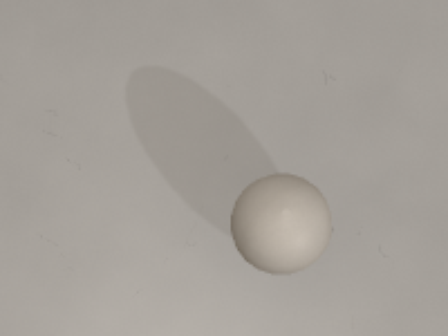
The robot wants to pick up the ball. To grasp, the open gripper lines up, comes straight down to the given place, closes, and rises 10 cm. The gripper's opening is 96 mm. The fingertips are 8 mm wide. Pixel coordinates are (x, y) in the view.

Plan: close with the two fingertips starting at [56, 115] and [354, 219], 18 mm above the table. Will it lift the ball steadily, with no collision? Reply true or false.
false
